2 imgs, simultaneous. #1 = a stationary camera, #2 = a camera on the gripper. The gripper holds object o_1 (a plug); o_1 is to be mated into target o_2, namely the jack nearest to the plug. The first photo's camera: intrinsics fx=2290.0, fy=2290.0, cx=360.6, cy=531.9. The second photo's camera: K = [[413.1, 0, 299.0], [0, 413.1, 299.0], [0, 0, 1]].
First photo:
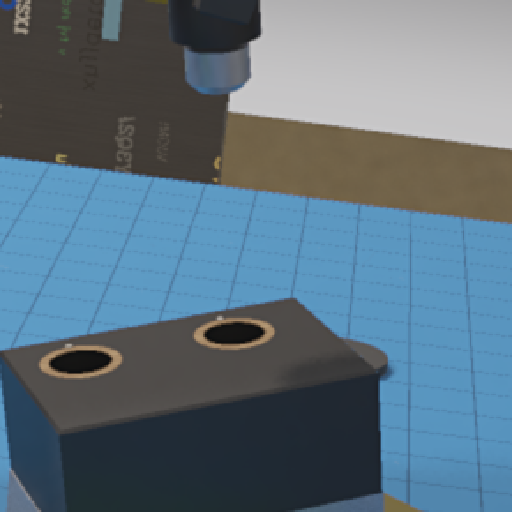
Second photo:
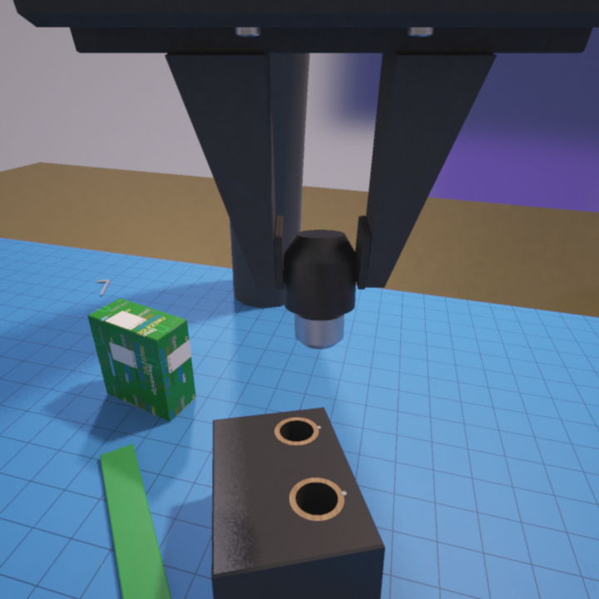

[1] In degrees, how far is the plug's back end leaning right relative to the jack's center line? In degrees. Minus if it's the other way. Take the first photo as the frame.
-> -0.3
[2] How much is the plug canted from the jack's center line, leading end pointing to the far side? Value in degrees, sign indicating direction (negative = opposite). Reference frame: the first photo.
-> 0.2
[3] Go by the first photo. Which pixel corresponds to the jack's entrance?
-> [234, 333]
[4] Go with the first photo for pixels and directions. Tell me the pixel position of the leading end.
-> [219, 87]
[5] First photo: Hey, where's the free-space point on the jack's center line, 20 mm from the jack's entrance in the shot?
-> [230, 265]
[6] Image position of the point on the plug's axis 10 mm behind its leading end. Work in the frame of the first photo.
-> [217, 50]
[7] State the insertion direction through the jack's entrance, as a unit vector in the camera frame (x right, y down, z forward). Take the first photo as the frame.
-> [0.03, 0.89, 0.46]
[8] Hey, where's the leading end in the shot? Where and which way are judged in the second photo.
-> [319, 341]
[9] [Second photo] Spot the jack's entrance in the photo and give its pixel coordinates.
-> [316, 498]
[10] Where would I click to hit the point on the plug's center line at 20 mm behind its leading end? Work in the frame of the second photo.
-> [319, 287]
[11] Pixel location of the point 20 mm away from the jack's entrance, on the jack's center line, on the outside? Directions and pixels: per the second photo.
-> [317, 458]
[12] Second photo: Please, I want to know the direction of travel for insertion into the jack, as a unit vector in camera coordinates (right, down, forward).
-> [0.00, 0.94, 0.33]
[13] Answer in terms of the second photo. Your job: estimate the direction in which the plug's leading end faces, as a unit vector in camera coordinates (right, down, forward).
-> [0.00, 0.95, 0.32]
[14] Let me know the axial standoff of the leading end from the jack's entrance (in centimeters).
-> 7.0
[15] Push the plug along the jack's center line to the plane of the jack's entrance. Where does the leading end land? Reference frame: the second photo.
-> [316, 498]
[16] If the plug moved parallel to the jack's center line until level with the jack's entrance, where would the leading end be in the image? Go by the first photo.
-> [234, 333]
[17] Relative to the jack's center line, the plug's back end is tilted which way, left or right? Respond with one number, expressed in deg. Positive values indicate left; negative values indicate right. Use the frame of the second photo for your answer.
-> 0.2
